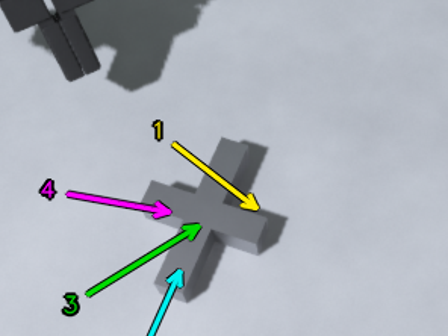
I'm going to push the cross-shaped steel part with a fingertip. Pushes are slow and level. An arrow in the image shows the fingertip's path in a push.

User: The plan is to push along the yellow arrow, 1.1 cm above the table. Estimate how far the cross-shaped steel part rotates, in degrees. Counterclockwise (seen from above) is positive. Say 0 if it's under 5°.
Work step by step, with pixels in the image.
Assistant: The push goes from (174, 144) to (255, 207).
In the image, it goes mostly right.
The center of mass is at (204, 218).
The push's line passes above the center of mass.
Pushing right, above the center of mass, turns it clockwise.
Answer: -49
